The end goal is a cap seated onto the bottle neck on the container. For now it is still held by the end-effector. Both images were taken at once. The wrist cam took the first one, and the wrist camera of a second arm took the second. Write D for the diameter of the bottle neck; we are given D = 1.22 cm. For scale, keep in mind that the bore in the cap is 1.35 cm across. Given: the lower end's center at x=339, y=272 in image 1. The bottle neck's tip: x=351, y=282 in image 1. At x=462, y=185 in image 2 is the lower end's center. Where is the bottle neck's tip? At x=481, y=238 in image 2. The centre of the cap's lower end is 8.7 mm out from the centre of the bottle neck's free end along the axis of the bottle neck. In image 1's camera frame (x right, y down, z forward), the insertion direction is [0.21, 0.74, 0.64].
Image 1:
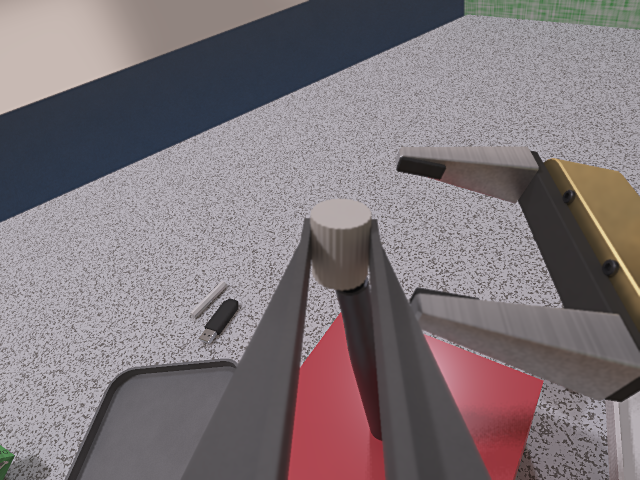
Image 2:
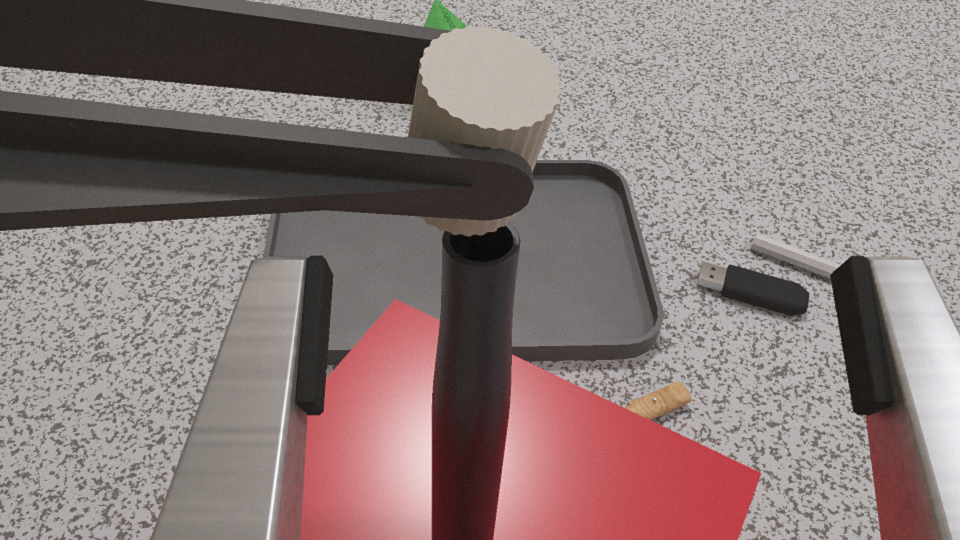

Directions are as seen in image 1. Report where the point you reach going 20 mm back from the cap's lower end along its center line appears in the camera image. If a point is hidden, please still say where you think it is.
x=340, y=219
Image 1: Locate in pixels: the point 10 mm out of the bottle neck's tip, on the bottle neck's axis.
x=346, y=261
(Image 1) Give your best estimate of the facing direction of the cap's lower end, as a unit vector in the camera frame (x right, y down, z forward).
[0.01, 0.83, 0.55]
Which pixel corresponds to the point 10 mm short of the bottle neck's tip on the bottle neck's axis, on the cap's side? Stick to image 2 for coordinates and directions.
x=484, y=189
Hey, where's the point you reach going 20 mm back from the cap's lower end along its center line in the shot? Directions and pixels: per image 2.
x=487, y=89
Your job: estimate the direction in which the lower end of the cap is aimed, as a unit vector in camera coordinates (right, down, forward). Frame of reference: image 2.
[-0.18, 0.53, 0.83]
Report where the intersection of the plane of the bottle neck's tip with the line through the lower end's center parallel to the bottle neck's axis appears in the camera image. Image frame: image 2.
x=460, y=228
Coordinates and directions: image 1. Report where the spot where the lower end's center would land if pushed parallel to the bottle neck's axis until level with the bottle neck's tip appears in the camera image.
x=344, y=289
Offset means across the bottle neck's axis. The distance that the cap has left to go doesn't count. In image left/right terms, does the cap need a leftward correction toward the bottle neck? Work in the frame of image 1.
No
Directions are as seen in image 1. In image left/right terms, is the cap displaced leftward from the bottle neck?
Yes
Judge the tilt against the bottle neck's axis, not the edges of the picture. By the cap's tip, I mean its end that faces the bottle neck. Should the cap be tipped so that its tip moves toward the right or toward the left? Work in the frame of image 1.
Its tip should move toward the right.
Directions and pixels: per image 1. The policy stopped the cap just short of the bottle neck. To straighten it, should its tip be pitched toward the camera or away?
Its tip should be pitched away from the camera.
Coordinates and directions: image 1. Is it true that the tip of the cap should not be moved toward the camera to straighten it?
Yes
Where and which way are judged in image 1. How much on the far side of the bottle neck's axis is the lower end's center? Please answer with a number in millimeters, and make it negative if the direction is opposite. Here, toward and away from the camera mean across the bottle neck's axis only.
-2.7
